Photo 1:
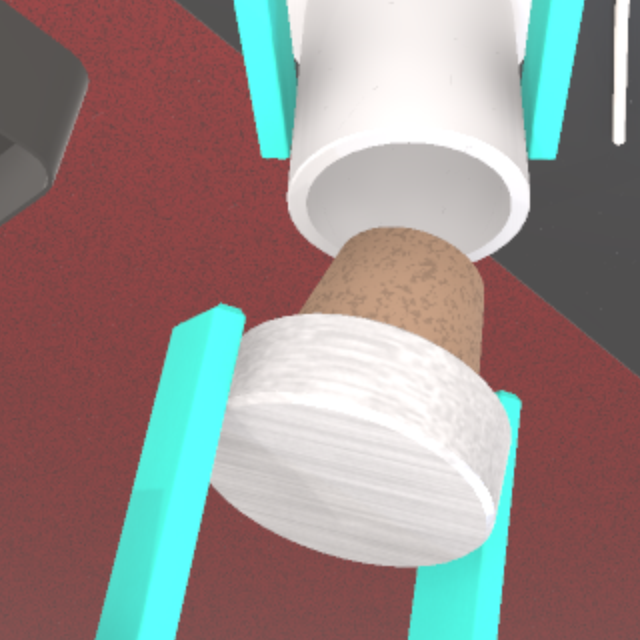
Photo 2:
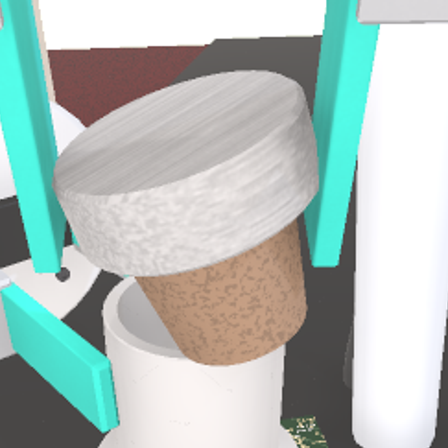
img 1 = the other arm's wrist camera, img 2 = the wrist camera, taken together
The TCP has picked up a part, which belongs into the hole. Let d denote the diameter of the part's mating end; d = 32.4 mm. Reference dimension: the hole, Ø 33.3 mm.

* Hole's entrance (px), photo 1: (409, 209)
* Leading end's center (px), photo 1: (409, 282)
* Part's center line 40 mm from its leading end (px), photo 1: (342, 481)
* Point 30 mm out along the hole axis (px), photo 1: (408, 377)
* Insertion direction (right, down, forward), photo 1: [-0.01, -0.84, 0.55]
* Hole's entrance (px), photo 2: (194, 305)
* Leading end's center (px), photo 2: (240, 322)
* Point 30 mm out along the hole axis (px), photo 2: (192, 173)
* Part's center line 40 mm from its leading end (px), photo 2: (176, 138)
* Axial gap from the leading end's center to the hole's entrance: 4.1 mm
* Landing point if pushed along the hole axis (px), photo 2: (240, 338)
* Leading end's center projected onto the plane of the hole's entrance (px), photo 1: (409, 262)
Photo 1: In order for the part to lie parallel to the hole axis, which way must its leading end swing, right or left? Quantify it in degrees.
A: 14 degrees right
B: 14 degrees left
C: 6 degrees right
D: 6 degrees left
B
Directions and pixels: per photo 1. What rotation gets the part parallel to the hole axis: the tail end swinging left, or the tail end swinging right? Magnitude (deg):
Right, 14 degrees
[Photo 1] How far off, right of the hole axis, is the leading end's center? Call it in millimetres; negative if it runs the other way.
0.1
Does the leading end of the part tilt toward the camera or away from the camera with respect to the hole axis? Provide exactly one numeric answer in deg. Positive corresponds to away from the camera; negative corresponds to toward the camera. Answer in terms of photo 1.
10
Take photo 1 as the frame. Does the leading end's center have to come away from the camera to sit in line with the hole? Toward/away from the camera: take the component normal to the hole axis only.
No
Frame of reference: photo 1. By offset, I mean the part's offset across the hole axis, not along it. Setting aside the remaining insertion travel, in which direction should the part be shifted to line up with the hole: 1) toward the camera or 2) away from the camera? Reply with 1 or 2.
1
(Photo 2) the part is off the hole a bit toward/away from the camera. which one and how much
toward, 12.5 mm
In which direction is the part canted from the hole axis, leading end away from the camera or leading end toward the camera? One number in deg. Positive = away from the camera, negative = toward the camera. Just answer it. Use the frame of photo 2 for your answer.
1
